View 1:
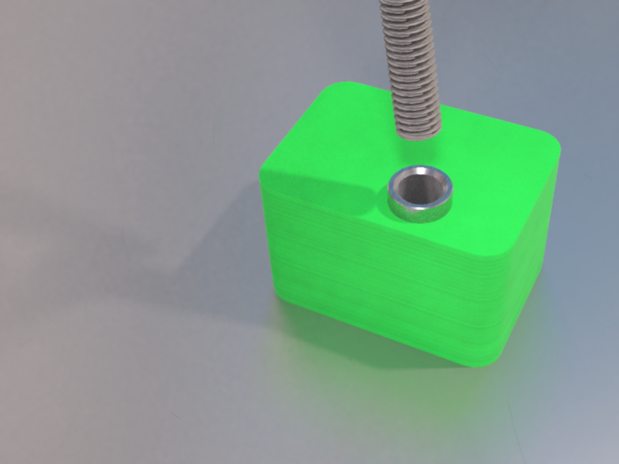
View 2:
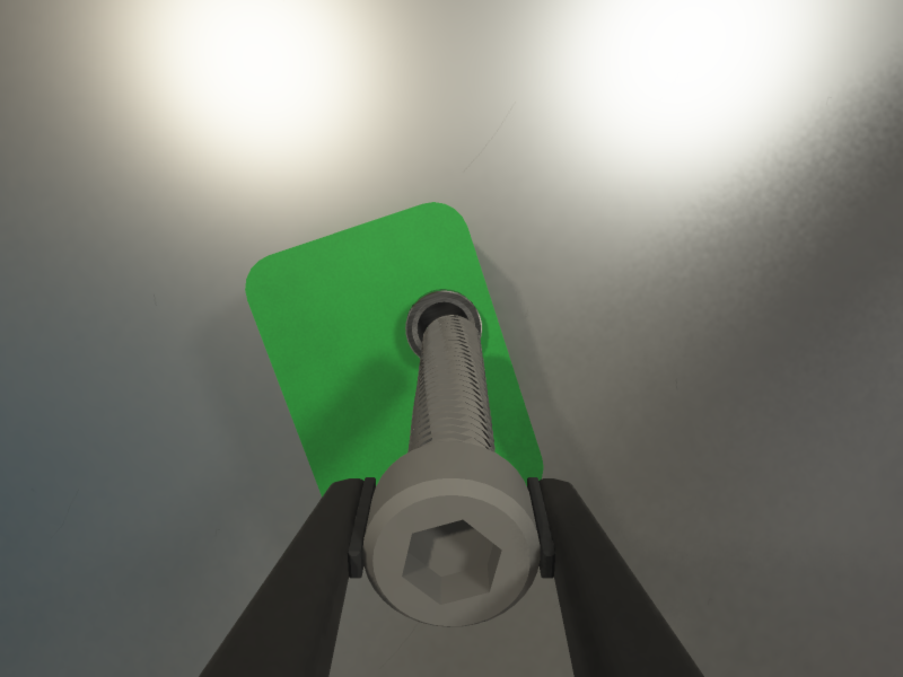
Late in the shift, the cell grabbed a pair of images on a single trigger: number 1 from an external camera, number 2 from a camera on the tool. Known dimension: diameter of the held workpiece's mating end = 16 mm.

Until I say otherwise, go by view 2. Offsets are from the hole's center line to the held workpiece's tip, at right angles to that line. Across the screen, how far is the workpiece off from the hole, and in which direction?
1 mm to the right
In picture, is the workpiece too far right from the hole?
Yes
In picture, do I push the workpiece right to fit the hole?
No
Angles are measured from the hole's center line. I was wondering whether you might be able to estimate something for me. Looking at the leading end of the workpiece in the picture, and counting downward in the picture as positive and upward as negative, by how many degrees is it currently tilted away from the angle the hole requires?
-11.0°
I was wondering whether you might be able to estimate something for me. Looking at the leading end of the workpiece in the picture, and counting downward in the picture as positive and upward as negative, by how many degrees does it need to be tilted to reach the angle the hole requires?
+11.0°
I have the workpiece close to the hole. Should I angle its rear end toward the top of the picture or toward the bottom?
Top
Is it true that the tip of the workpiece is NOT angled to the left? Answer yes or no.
yes
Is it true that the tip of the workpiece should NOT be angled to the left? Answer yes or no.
no
